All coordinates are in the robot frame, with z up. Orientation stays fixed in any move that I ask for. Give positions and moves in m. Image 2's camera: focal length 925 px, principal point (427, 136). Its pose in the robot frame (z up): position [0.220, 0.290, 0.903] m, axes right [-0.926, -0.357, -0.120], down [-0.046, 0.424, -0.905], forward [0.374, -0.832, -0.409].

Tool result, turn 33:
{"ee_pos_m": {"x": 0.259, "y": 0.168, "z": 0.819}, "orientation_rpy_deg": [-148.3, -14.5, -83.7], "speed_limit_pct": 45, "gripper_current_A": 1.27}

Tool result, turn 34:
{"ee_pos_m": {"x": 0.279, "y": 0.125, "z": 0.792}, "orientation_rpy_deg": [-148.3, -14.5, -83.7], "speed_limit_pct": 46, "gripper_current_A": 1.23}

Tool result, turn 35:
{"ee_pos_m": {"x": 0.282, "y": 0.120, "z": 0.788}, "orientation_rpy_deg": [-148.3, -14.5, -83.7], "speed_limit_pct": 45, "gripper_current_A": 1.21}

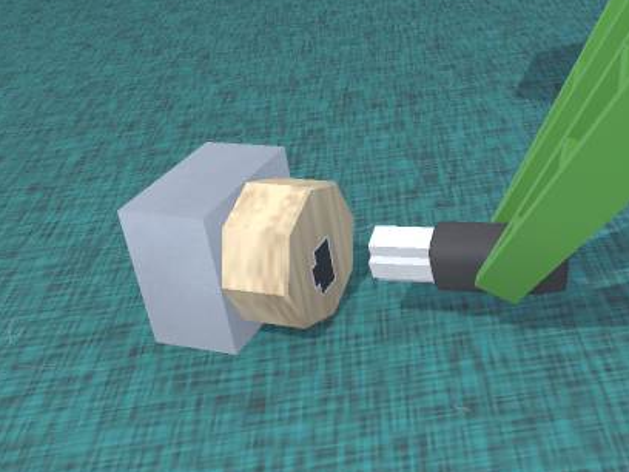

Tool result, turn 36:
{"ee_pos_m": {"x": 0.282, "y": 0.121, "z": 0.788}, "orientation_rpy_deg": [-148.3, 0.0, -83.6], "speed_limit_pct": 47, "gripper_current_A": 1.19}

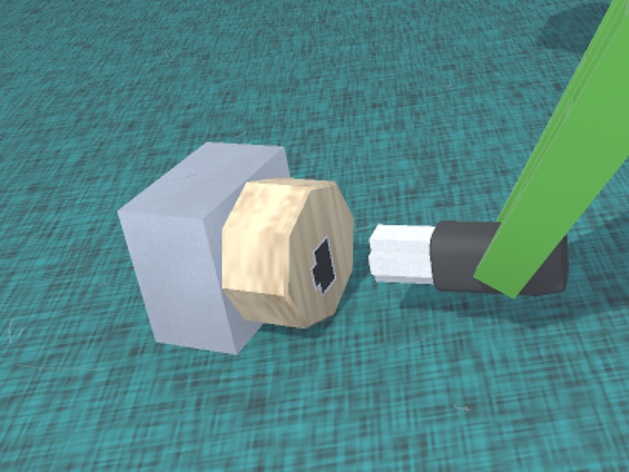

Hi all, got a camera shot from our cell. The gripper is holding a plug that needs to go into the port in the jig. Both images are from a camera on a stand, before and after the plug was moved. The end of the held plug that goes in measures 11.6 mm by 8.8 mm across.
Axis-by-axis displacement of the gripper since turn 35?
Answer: {"x": 0.000, "y": 0.001, "z": 0.000}
